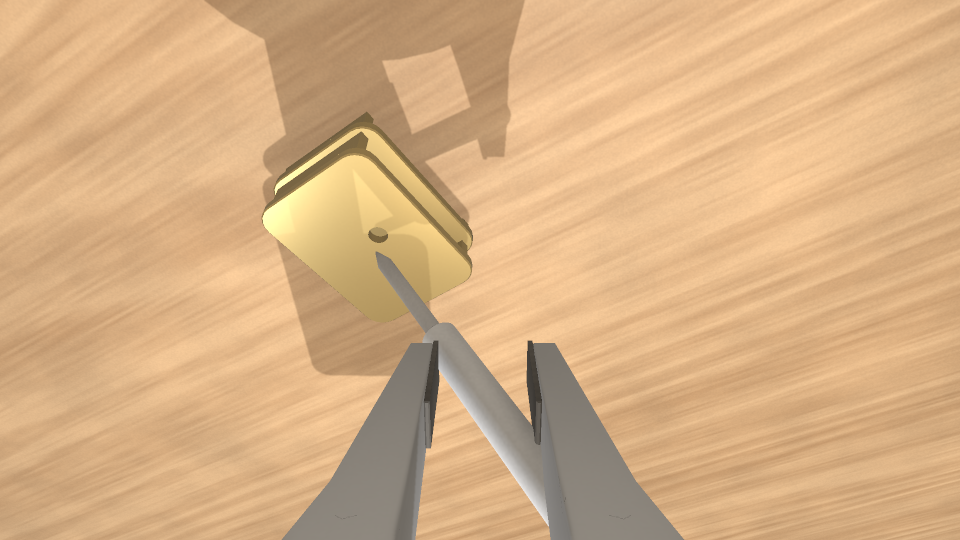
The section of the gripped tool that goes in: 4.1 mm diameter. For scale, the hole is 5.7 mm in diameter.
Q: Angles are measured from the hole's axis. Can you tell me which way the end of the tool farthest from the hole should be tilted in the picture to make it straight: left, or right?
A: Left
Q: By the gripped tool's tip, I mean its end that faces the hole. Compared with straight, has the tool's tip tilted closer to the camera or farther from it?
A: Farther from the camera.
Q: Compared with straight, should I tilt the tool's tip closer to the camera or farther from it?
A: Closer to the camera.
